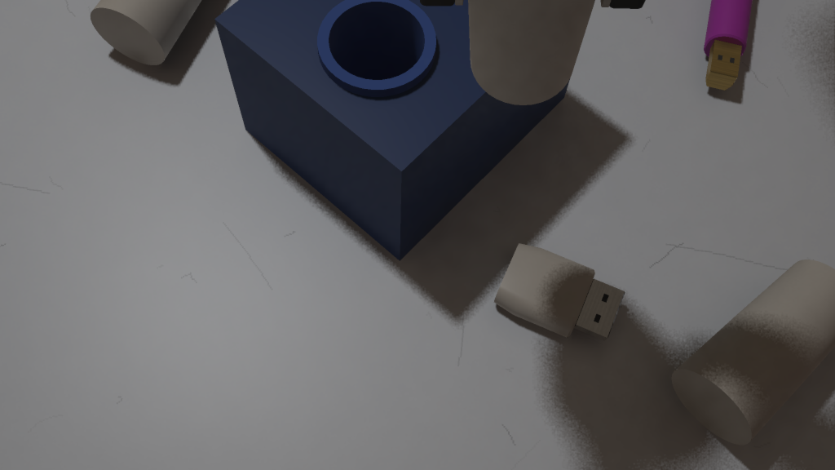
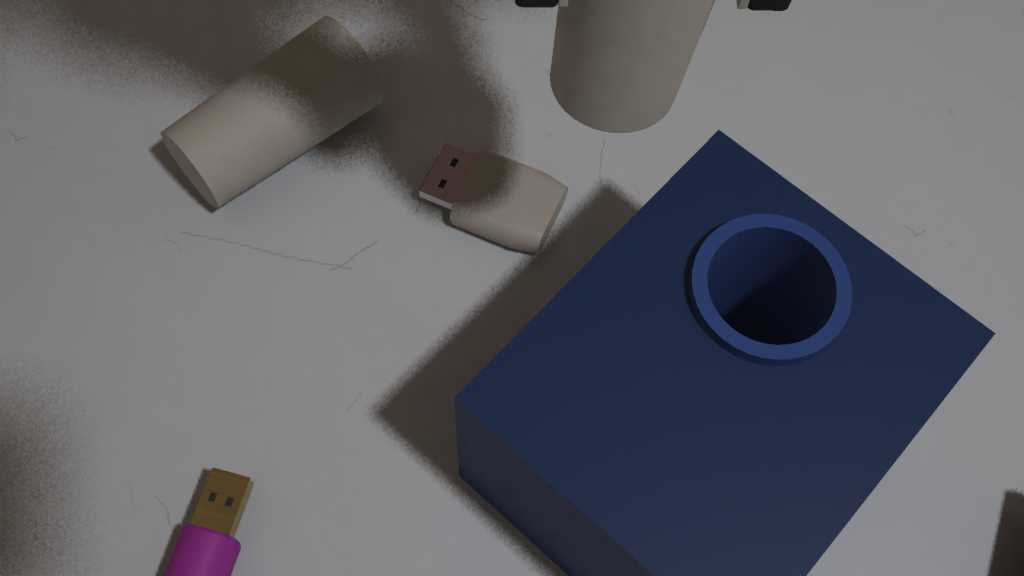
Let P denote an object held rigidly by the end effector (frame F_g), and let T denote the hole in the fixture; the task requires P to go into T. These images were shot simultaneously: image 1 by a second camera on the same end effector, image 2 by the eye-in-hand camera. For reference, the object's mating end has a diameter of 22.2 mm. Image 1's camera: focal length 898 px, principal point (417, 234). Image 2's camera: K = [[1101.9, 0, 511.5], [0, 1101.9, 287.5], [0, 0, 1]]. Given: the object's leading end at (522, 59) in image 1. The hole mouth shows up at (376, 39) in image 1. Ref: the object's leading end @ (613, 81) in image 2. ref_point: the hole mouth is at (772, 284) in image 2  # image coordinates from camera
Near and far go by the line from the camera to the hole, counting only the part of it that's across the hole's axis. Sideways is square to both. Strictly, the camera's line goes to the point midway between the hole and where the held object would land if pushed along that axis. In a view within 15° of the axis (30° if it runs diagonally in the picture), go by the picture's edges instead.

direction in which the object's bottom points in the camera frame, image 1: [0.04, 0.35, 0.93]
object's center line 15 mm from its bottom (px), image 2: (629, 16)
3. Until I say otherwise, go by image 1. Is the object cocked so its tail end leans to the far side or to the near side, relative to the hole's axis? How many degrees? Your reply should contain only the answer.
near side, 4 degrees
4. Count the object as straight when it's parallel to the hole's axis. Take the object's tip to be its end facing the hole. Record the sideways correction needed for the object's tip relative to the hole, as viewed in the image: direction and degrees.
Left, 3°
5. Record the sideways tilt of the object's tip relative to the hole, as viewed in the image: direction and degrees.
Right, 3°
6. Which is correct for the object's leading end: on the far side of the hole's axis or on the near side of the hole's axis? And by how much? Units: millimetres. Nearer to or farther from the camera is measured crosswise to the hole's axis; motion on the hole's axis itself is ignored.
near side, 21 mm
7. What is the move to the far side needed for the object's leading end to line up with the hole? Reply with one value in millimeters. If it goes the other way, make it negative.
+21
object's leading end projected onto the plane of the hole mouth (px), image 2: (597, 164)
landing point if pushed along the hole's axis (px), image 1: (506, 128)
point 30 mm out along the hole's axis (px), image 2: (820, 199)
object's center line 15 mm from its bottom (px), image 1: (528, 15)
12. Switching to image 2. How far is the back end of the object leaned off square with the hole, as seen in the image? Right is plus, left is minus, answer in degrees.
2°
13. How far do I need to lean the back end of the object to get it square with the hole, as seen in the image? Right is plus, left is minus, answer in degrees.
-2°
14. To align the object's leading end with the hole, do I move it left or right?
right
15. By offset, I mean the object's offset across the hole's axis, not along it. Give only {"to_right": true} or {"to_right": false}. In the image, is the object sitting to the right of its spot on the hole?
{"to_right": false}
